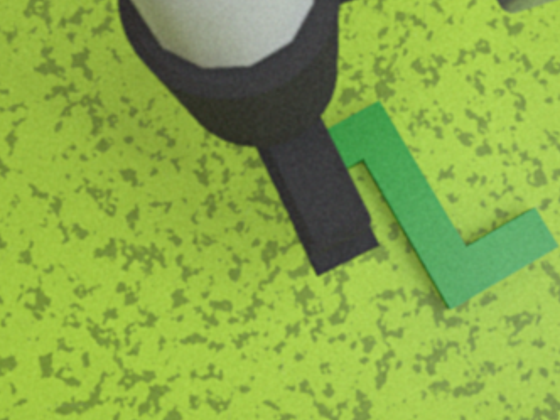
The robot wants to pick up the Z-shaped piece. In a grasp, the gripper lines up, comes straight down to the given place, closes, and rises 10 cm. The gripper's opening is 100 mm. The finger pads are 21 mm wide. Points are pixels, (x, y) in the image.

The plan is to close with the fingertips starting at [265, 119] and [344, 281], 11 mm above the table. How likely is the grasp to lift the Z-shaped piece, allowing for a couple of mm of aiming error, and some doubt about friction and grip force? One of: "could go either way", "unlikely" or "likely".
likely
